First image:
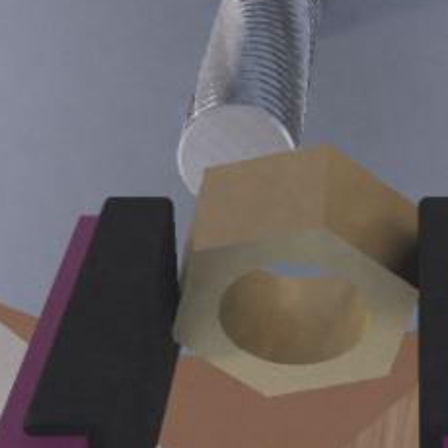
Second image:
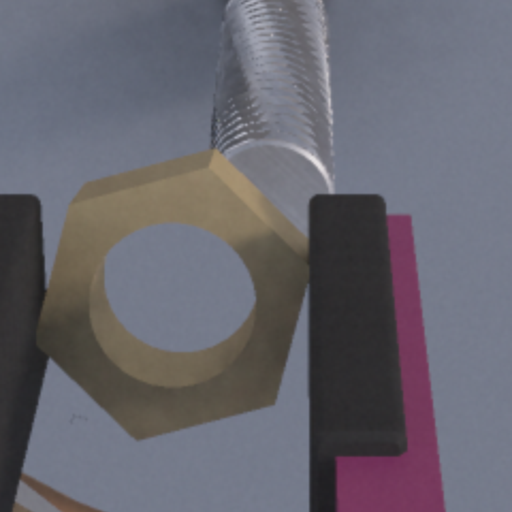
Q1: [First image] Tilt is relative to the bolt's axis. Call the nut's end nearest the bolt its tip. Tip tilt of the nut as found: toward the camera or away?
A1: As found, the tip is tilted 17° toward the camera.
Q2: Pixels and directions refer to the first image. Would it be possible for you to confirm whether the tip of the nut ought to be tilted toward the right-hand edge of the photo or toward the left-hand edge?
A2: It ought to be tilted toward the right-hand edge.
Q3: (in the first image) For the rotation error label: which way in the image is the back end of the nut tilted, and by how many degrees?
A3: Right, 3°
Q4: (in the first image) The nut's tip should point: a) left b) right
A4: b
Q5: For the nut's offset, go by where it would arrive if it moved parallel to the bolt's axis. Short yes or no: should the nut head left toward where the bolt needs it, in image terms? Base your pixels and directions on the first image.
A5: Yes
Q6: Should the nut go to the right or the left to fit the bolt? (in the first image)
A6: It should go to the left.
